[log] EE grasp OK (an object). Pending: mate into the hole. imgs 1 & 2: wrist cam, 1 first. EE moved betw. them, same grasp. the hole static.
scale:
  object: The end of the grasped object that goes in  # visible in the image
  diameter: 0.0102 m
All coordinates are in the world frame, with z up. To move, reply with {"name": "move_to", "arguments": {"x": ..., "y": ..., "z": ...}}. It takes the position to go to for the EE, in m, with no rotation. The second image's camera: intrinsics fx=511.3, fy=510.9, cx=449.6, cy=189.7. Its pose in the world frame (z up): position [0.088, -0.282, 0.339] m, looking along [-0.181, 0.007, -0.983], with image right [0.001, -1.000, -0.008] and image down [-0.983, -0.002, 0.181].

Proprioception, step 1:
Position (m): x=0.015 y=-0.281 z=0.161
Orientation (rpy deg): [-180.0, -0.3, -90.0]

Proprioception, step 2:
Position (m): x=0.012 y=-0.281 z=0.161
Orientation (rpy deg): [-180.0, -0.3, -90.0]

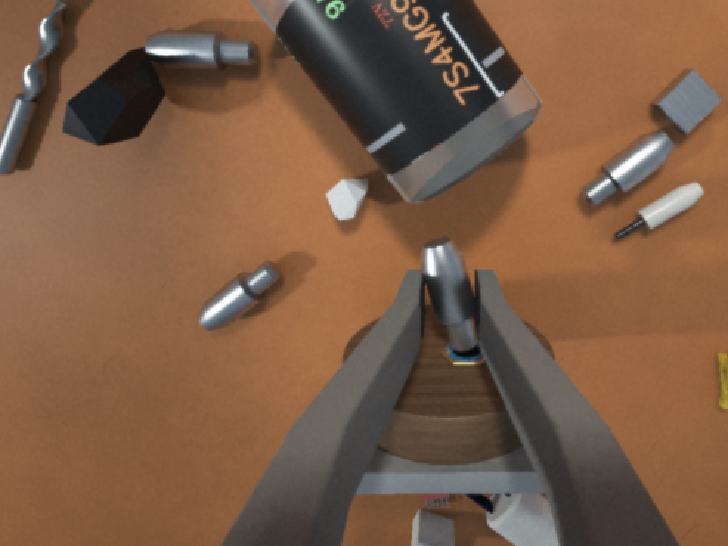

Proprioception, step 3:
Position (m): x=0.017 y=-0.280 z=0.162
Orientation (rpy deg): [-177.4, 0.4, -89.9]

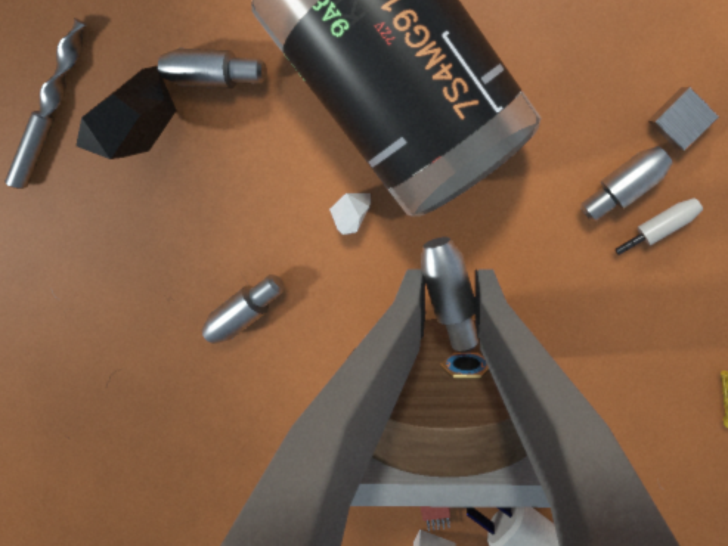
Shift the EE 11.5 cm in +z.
{"name": "move_to", "arguments": {"x": 0.017, "y": -0.280, "z": 0.277}}
